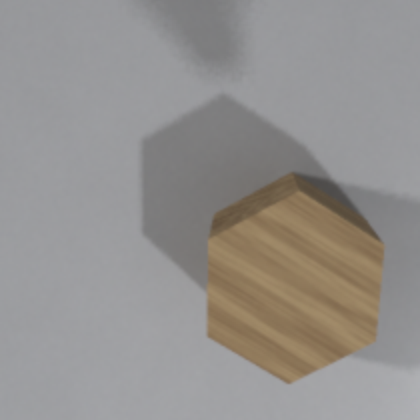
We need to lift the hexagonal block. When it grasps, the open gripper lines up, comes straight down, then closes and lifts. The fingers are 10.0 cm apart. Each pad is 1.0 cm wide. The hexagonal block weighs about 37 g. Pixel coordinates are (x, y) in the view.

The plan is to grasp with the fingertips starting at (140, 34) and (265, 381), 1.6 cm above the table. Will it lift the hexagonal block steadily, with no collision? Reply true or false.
false
